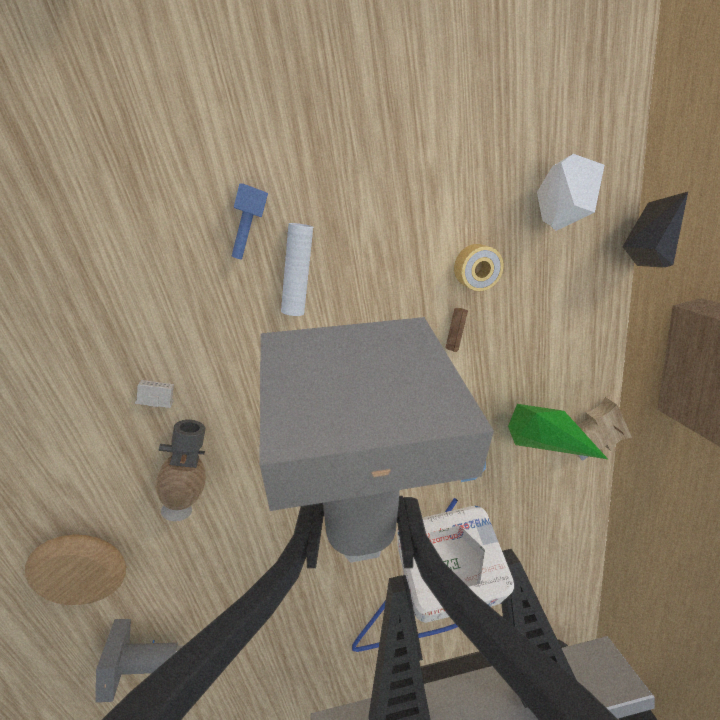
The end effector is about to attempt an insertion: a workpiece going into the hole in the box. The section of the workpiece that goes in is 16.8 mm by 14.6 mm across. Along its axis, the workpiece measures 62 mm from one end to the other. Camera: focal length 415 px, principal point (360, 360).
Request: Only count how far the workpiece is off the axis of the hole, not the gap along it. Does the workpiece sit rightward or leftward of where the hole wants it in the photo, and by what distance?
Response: Leftward, 27 mm
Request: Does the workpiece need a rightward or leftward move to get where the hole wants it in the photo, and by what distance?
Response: Rightward, 27 mm
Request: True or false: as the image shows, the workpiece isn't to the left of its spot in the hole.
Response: False
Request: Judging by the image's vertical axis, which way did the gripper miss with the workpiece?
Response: Up
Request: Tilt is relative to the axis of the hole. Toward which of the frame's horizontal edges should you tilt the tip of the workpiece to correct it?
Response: Toward the top edge
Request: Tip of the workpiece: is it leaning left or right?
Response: Left.
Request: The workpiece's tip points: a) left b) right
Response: a
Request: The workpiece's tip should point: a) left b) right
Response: b
